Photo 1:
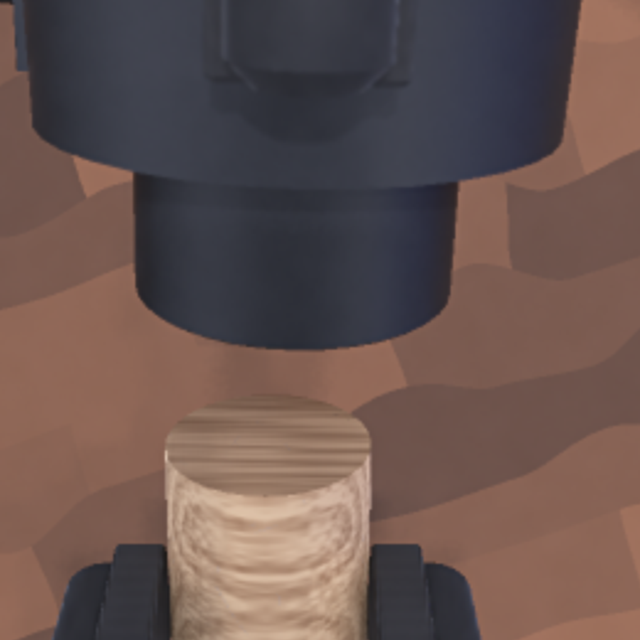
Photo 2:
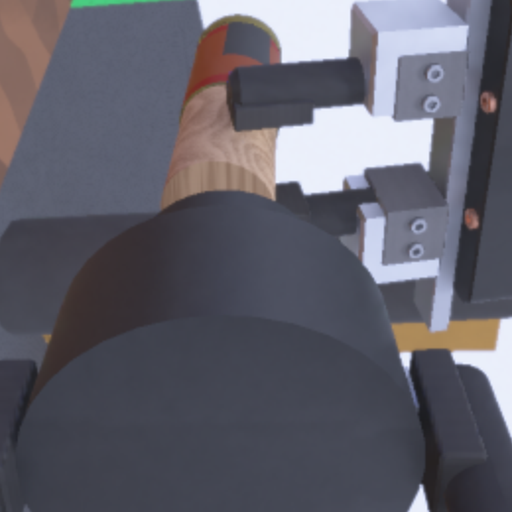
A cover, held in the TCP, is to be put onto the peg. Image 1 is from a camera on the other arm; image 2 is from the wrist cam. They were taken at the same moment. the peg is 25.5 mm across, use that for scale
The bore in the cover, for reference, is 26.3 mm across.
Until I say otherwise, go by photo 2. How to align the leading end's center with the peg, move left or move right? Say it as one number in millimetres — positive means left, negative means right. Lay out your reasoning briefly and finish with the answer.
Leading end at (225, 266), peg at (217, 209)
Gap along the axis ≈ 22.1 mm
Pushed straight on, it lands at (233, 198)
Its miss has a component of 14.3 px right
Scale that way ≈ 4.49 px/mm
Offset = 14.3 / 4.49 = 3.2 mm
Answer: 3.2
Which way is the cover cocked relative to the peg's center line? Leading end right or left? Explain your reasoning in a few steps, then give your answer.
Leading end at (225, 266)
30 mm back along its center line: (223, 391)
If it were straight, that would be at (211, 395)
The difference has a component of 11.5 px right
At about 6.31 px/mm, that's 11.5 / 6.31 = 1.8 mm
Its back end leans asin(1.8 / 30) = 3° that way, so its leading end points left
Answer: left
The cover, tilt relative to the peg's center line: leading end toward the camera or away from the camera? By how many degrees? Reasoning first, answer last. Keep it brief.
Leading end at (225, 266)
30 mm back along its center line: (223, 391)
If it were straight, that would be at (211, 395)
The difference has a component of 4.8 px toward the camera
At about 4.44 px/mm, that's 4.8 / 4.44 = 1.1 mm
Its back end leans asin(1.1 / 30) = 2° that way, so its leading end points away from the camera
Answer: 2° away
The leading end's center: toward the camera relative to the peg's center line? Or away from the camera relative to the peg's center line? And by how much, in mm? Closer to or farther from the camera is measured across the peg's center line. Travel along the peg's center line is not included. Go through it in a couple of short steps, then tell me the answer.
Photo 2: leading end at (225, 266), peg at (217, 209)
Photo 1: leading end at (292, 280), peg at (268, 440)
Let g be the gap along the axis, d the offset away from photo 2's camera, and s the offset to the right in photo 2
s ≈ 3.2 mm
In photo 2 it looks 10.6 mm out along the axis: 0.61 g + 0.79 d - 0.01 s = 10.6
In photo 1 it looks 17.7 mm out along the axis: 0.88 g + 0.08 d - 0.47 s = 17.7
Solving: g = 22.2 mm, d = -3.6 mm
Answer: 3.6 mm toward
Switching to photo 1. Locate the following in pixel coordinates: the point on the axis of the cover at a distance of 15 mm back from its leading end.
(296, 155)
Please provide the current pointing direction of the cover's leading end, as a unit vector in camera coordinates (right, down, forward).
[-0.03, 0.96, 0.27]
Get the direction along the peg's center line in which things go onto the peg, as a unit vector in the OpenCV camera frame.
[0.00, 0.98, 0.21]
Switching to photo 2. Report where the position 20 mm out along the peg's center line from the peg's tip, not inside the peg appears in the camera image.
(208, 270)
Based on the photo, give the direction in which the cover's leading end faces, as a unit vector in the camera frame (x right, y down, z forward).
[-0.03, -0.41, 0.91]
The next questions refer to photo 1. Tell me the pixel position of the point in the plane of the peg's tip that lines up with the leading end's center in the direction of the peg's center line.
(293, 454)
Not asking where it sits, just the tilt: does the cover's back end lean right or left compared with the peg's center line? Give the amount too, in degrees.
2° right
